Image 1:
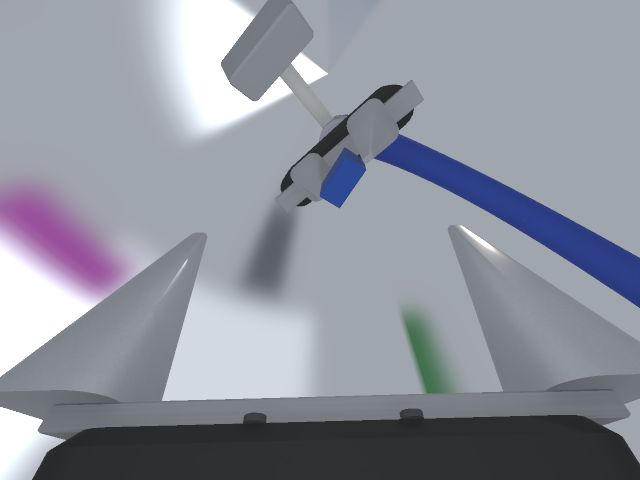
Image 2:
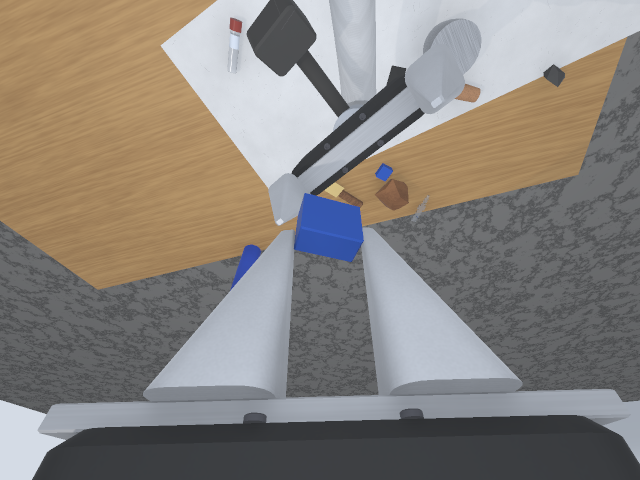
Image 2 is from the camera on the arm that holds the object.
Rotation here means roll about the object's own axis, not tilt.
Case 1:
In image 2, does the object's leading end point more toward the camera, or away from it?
Away
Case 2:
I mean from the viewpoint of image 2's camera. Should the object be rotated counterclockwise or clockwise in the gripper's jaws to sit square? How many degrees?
18° counterclockwise
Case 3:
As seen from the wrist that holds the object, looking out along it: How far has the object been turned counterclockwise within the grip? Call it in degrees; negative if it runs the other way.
-18
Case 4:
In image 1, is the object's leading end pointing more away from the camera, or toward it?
Toward
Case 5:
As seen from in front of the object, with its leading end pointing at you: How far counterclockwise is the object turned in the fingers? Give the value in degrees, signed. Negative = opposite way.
18
